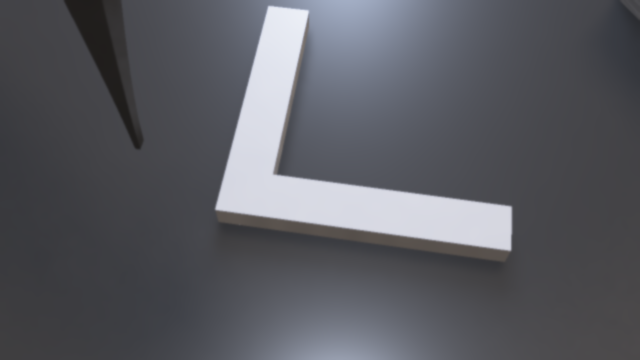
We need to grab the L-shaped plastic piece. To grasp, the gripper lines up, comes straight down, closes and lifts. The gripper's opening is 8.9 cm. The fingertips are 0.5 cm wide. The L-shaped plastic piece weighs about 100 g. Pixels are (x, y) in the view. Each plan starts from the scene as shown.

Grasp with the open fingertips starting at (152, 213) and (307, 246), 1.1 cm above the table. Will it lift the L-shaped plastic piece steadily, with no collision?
No

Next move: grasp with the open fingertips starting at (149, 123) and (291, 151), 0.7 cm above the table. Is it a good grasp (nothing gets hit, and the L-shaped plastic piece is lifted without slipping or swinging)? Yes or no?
Yes

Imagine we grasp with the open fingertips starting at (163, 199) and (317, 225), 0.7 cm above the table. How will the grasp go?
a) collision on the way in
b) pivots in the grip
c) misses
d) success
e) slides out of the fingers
a

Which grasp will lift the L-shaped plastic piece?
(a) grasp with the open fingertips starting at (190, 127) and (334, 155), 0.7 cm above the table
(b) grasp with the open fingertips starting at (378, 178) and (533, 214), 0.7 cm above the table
(a)

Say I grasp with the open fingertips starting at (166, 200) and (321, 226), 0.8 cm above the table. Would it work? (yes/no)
no
